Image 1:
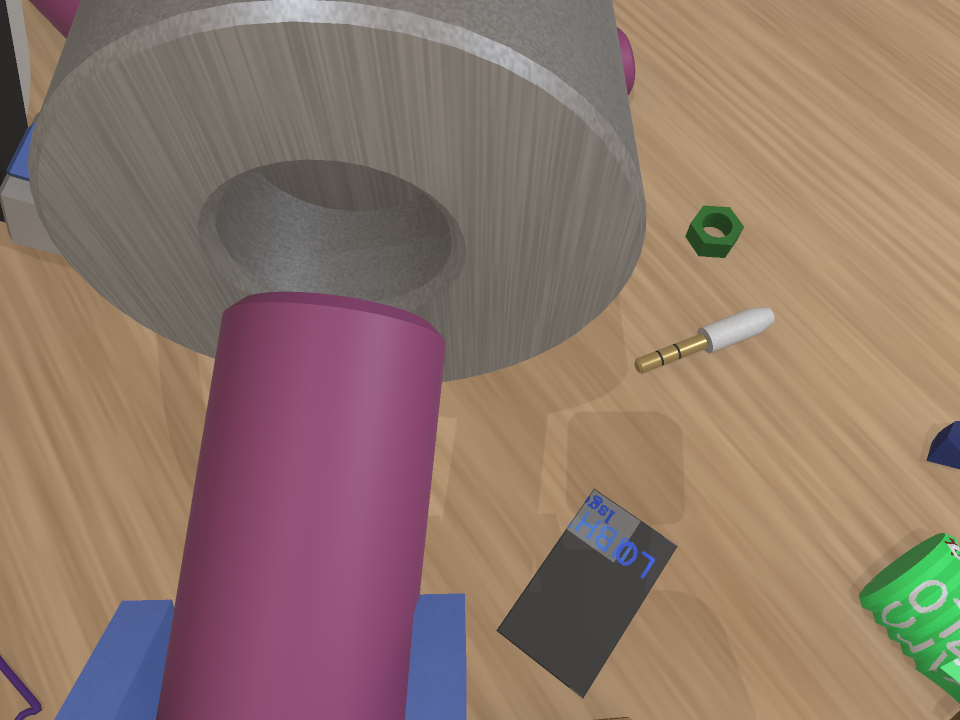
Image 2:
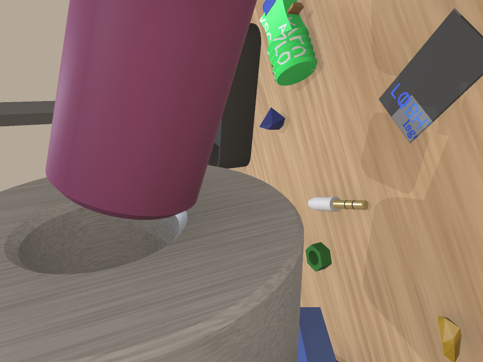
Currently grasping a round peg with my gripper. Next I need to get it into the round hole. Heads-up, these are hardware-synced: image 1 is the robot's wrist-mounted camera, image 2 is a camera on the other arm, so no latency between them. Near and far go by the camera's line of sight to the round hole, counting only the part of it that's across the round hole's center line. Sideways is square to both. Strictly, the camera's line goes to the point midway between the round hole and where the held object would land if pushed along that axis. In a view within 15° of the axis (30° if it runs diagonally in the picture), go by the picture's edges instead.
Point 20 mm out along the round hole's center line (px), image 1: (324, 377)
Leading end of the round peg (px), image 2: (125, 187)
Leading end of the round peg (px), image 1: (339, 319)
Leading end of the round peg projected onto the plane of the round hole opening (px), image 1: (342, 275)
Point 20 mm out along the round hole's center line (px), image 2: (87, 135)
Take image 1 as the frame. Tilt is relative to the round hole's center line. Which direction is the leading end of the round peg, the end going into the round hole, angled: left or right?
right
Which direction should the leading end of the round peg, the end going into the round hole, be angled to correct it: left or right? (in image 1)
left
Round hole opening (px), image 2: (102, 224)
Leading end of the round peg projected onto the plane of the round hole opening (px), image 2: (129, 218)
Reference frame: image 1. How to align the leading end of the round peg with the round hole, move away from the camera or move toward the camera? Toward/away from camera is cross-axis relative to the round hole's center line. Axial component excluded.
Toward
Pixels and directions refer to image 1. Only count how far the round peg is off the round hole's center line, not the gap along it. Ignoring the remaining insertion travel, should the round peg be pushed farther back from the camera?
No.
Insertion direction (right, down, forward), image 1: [-0.02, -0.89, 0.46]
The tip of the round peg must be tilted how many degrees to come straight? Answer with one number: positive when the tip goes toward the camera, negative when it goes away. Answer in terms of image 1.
-18°
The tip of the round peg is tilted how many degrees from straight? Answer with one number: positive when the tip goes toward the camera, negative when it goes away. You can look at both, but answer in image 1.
+18°
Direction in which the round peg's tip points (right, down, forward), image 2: [-0.30, 0.90, 0.32]
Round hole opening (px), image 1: (335, 252)
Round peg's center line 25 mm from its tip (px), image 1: (316, 492)
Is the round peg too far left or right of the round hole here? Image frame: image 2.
right
